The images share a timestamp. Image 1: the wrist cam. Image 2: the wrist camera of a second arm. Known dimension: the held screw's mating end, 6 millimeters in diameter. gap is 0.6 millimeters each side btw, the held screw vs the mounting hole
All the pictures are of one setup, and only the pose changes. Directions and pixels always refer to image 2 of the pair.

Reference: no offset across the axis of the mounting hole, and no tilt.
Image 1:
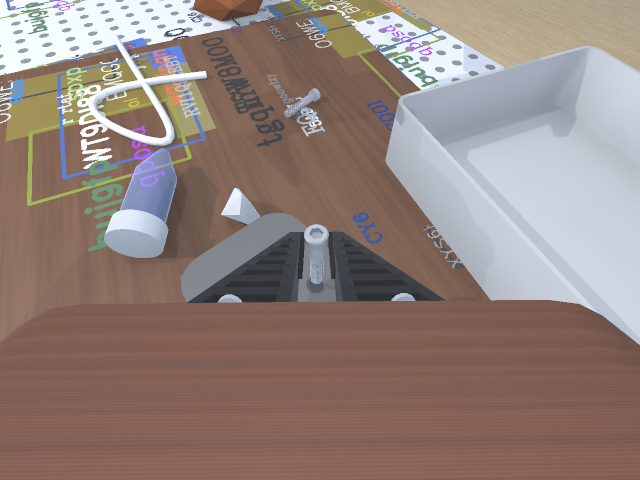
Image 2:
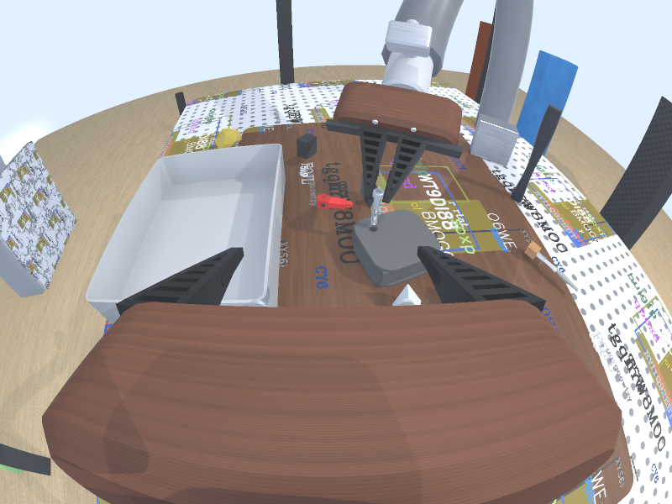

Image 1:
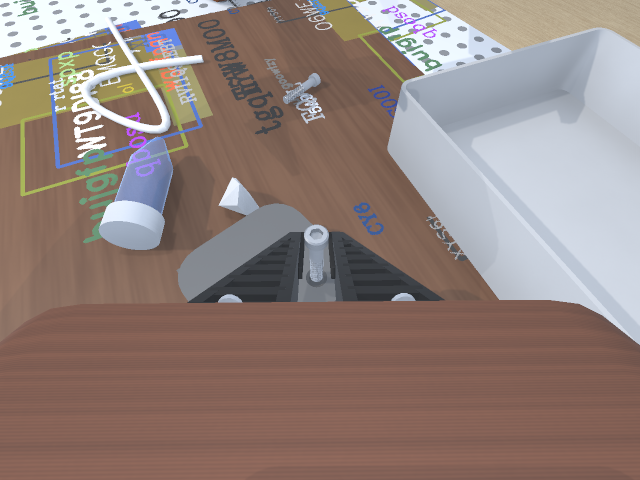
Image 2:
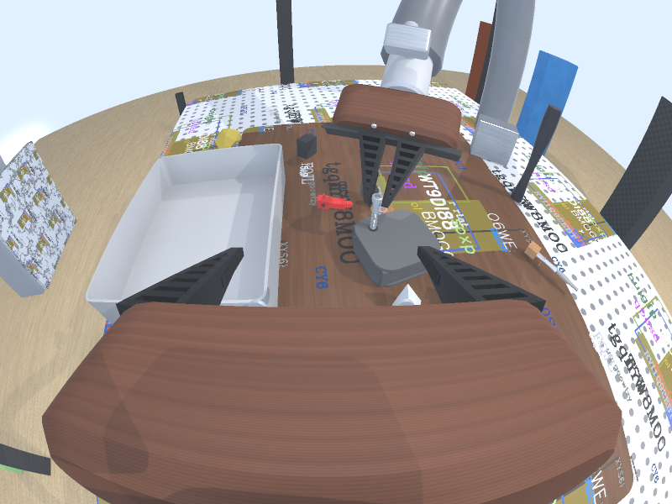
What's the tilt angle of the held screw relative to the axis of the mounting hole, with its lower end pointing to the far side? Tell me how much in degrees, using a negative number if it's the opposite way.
0
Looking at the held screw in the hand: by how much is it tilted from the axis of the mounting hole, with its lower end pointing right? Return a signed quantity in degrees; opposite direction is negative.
0
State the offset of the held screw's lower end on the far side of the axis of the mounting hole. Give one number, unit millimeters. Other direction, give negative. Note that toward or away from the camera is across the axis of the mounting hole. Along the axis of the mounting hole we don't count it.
0.0
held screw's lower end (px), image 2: (373, 227)

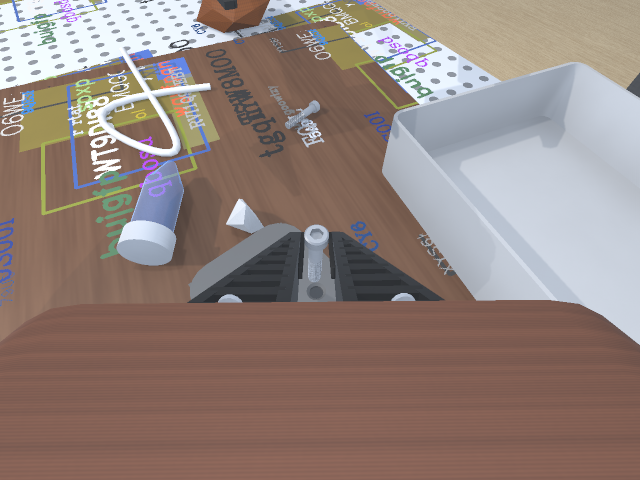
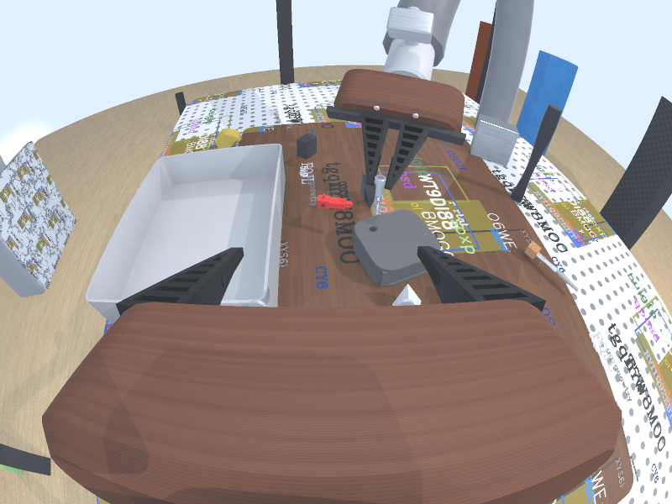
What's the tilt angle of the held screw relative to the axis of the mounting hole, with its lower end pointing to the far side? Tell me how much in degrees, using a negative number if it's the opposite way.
-2
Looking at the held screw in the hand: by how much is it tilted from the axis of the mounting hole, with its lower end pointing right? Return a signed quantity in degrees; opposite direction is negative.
2
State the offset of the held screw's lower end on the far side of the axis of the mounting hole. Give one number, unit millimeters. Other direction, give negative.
1.2
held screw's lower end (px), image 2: (376, 212)
